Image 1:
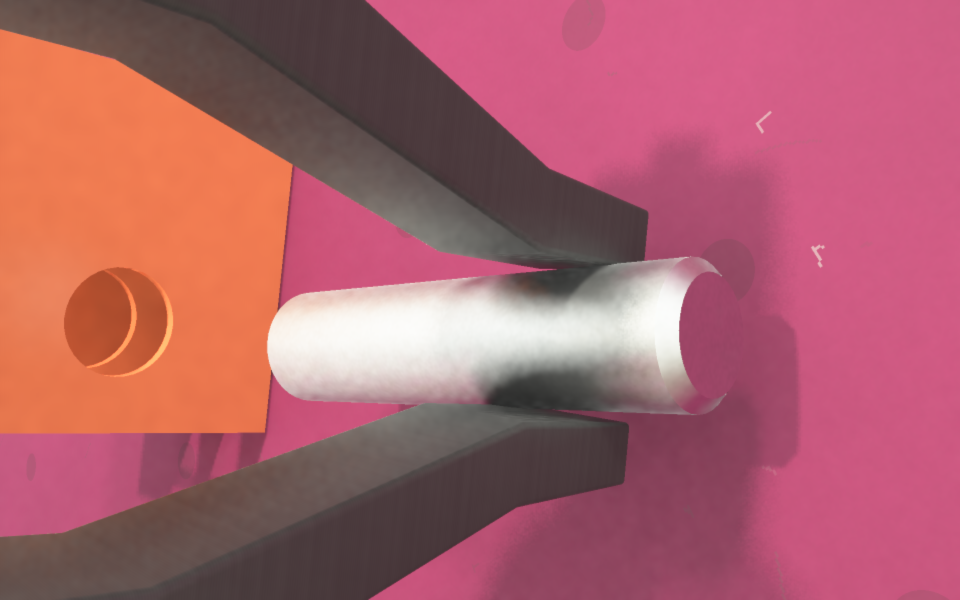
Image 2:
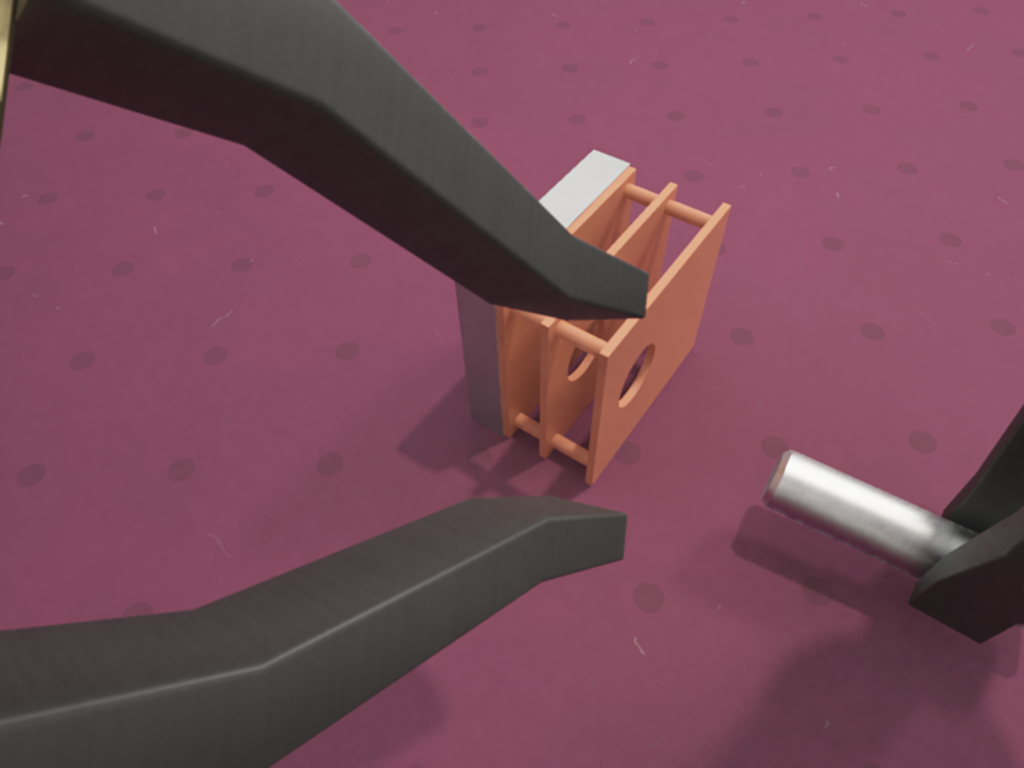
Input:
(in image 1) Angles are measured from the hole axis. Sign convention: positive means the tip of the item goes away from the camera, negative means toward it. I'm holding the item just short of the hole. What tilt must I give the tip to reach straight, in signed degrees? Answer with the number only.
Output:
3

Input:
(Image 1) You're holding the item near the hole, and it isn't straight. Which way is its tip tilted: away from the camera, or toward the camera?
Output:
toward

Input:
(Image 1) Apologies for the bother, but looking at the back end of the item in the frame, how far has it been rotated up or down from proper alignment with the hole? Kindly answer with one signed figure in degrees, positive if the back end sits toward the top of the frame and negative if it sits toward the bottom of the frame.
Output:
+6°

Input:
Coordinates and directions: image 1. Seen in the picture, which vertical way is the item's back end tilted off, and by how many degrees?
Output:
Up, 6°

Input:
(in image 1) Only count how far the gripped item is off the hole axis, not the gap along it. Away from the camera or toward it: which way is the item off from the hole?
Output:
away
